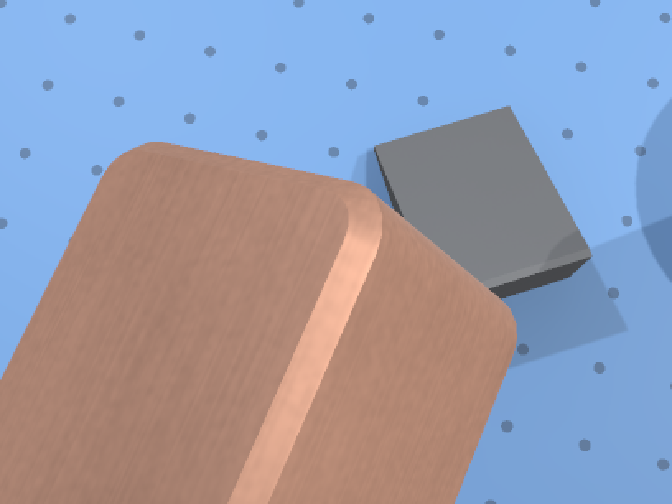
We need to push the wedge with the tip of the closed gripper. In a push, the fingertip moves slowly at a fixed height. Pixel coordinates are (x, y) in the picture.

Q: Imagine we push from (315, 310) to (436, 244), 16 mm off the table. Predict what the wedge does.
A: It slides along with almost no turn.
